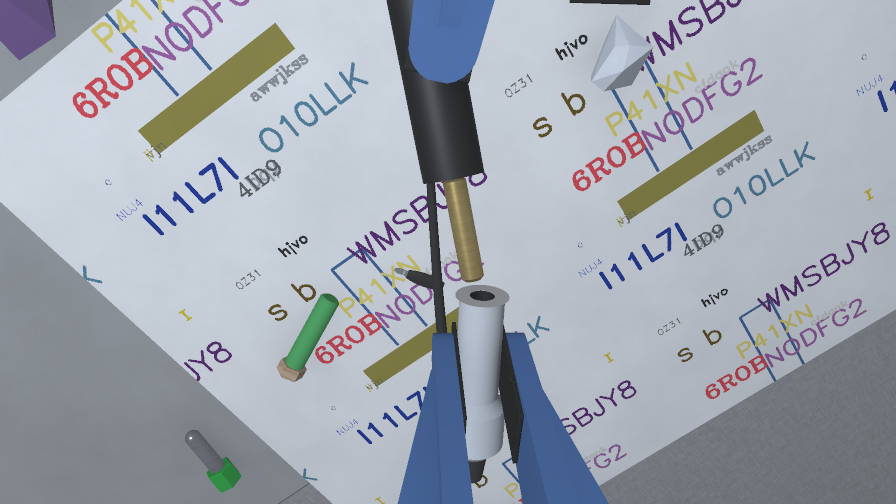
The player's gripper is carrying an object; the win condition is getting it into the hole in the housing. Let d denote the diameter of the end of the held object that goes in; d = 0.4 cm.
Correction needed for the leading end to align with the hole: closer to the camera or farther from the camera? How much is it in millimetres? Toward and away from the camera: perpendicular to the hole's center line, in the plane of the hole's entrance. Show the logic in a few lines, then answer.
Leading end at (473, 280), hole at (482, 295)
Gap along the axis ≈ 0.8 mm
Pushed straight in, it lands at (473, 284)
Its miss has a component of 11.1 px farther from the camera
Scale that way ≈ 2.37 px/mm
Offset = 11.1 / 2.37 = 4.7 mm
Answer: Closer, 4.7 mm
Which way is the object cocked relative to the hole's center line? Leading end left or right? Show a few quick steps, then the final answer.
Leading end at (473, 280)
30 mm back along its center line: (439, 105)
If it were straight, that would be at (482, 103)
The difference has a component of 44.0 px left
At about 6.23 px/mm, that's 44.0 / 6.23 = 7.1 mm
Its tail end leans asin(7.1 / 30) = 14° that way, so its leading end points right
Answer: Right
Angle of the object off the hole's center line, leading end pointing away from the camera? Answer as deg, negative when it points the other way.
-9
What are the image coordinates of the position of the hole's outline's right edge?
(495, 296)
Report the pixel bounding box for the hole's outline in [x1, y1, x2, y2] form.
[469, 290, 494, 301]
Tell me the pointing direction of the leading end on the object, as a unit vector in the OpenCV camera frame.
[0.19, 0.97, 0.18]
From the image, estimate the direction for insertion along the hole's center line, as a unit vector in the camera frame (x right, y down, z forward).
[-0.04, 0.94, 0.35]
